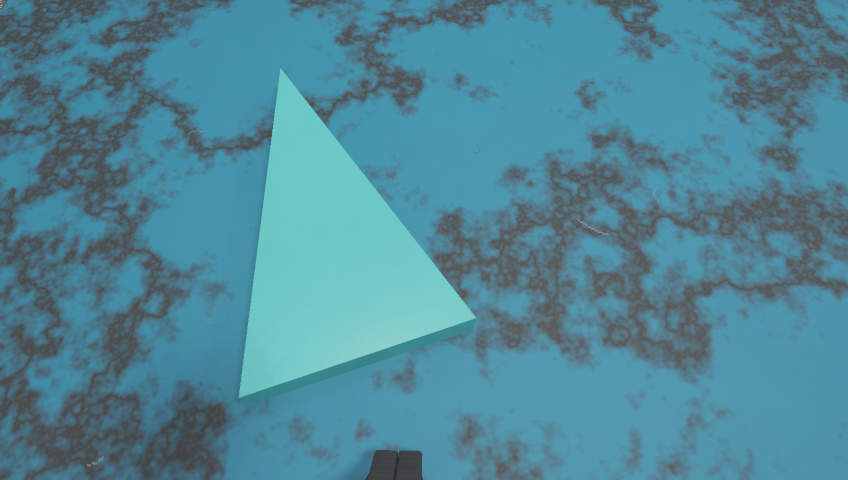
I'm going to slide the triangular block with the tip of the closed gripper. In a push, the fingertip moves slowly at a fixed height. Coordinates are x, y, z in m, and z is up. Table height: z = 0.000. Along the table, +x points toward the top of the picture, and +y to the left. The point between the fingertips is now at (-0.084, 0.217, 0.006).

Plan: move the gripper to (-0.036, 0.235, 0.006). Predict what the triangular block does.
It slides along with almost no turn.

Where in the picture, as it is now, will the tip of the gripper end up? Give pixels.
(348, 305)
